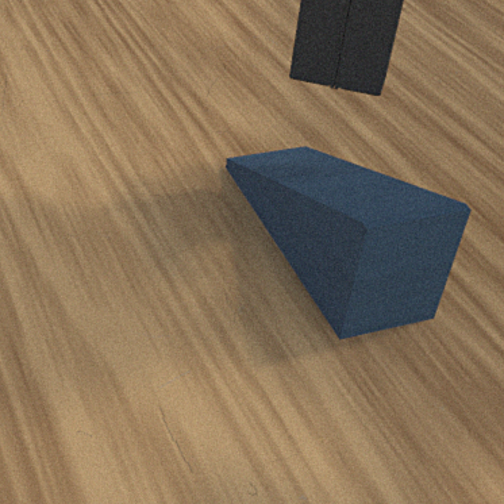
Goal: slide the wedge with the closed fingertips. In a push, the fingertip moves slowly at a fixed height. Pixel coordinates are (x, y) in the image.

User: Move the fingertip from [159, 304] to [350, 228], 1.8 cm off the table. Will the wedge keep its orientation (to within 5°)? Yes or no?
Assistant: No
